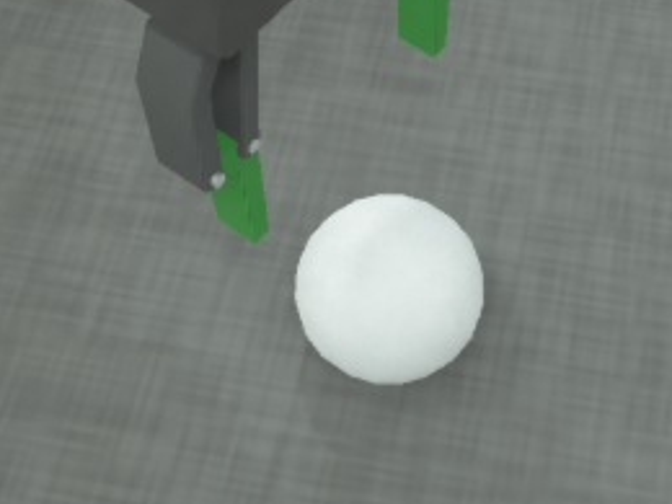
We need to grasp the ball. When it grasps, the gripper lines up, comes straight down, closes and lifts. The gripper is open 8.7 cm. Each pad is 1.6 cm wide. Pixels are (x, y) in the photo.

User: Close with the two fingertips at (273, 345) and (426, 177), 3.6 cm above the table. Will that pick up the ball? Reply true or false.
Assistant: true
